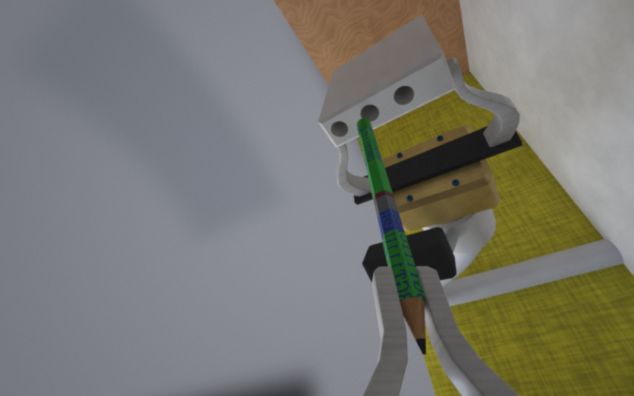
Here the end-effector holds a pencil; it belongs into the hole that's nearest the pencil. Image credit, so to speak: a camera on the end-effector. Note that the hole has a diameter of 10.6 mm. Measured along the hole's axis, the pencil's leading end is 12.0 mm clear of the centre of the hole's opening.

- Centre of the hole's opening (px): (369, 113)
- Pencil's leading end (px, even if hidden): (363, 123)
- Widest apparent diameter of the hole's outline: 19 px
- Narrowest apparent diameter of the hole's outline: 17 px
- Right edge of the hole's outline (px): (379, 113)
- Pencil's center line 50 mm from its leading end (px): (378, 178)
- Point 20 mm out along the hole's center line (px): (369, 131)
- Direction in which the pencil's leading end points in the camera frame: [0.00, -0.64, 0.76]
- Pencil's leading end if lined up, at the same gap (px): (369, 123)
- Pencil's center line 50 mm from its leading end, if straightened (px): (359, 183)
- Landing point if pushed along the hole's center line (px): (364, 113)
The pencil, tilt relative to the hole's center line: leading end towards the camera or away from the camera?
Away
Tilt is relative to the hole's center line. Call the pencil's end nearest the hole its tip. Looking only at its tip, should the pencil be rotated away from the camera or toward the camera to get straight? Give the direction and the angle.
Toward the camera, 3°
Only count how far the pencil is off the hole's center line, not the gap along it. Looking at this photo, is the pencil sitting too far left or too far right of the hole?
It's sitting too far left.
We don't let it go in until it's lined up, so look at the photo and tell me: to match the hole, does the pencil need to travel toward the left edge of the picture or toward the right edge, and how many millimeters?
Toward the right edge, 3.1 mm
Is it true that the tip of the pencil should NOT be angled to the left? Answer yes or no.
yes
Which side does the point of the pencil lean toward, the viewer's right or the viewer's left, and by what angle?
The viewer's left, 8°
